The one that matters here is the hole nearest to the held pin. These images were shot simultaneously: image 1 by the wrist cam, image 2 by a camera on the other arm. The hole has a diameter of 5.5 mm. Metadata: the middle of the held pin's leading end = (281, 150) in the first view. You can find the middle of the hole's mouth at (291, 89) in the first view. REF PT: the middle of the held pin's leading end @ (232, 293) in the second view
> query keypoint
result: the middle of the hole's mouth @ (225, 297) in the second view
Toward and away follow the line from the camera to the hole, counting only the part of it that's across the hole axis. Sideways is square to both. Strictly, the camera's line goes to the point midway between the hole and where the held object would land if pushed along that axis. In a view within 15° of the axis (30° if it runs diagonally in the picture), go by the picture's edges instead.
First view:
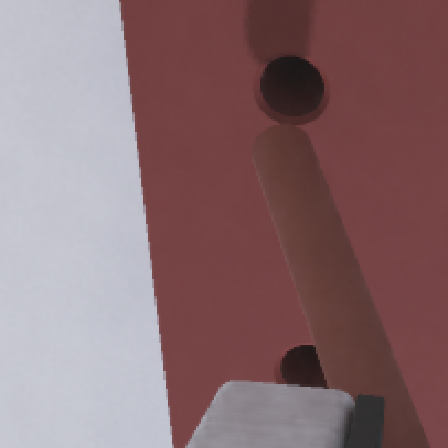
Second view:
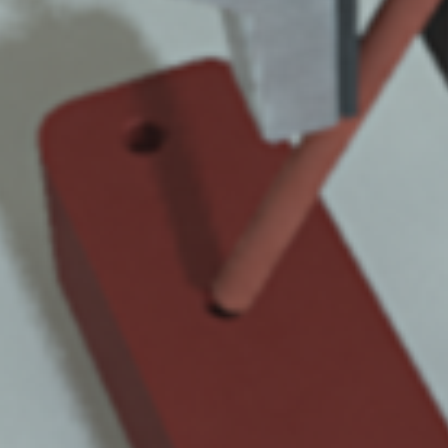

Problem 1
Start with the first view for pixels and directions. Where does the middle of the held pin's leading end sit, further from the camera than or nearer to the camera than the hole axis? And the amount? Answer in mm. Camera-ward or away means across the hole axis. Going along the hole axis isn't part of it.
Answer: 3.2 mm further
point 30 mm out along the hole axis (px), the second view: (219, 144)
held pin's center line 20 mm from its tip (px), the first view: (333, 292)
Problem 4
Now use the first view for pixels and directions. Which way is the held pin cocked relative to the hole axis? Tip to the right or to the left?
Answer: left
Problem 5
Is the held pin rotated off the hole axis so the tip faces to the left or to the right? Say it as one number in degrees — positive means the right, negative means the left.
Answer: -20
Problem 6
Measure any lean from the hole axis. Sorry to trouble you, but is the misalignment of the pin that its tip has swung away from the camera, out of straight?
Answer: No
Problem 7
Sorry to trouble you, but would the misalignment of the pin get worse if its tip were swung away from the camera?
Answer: No
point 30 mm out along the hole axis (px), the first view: (235, 251)
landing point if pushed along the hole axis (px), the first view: (289, 125)
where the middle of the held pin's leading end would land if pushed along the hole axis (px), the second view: (233, 318)
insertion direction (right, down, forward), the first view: [0.03, -0.54, 0.84]
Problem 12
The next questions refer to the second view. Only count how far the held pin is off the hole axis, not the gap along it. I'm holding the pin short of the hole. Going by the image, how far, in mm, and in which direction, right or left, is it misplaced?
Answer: 0.9 mm, right
